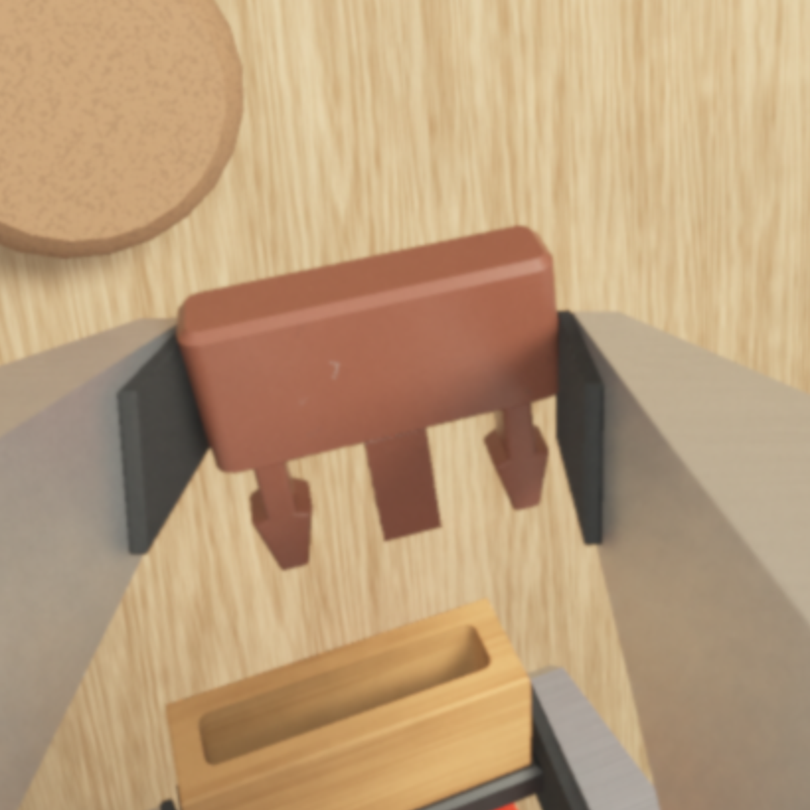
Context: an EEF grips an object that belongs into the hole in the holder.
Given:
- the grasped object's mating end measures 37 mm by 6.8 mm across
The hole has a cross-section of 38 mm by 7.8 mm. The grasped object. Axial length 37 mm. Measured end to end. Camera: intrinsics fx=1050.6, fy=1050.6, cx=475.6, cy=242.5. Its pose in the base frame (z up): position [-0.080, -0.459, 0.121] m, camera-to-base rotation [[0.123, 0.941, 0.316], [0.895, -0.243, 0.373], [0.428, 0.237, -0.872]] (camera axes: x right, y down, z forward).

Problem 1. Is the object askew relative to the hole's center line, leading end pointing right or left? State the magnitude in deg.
4° right

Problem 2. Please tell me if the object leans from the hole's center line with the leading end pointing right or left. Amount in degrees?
4° right

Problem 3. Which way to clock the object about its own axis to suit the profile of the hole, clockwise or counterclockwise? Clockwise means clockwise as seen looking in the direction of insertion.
counterclockwise

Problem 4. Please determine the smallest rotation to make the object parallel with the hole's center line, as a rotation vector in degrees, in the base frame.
[-1, 1, -4]

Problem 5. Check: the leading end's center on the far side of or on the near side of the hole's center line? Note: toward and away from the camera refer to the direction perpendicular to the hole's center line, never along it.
far side

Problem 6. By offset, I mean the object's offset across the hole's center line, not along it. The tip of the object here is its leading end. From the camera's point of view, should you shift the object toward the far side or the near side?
The near side

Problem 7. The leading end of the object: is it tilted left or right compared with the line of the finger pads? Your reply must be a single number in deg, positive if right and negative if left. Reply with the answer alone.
5

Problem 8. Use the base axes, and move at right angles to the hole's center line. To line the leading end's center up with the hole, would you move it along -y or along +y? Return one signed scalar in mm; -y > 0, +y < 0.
11.5

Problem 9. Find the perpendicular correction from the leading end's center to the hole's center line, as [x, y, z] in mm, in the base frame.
[0.9, -11.5, 3.8]

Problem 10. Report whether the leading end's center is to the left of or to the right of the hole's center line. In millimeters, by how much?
9.9 mm right

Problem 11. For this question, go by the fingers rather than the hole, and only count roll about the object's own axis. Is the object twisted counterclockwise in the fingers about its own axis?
yes
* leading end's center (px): x=408, y=518
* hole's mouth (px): x=348, y=690
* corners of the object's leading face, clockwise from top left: x=275, y=531, x=526, y=469, x=542, y=504, x=280, y=572
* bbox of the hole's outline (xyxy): [196, 621, 494, 768]
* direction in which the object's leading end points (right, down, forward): [0.09, 0.85, 0.51]
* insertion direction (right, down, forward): [0.03, 0.87, 0.50]
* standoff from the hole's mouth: 21.8 mm
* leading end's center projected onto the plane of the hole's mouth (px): x=417, y=634
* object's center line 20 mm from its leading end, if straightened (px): x=398, y=393
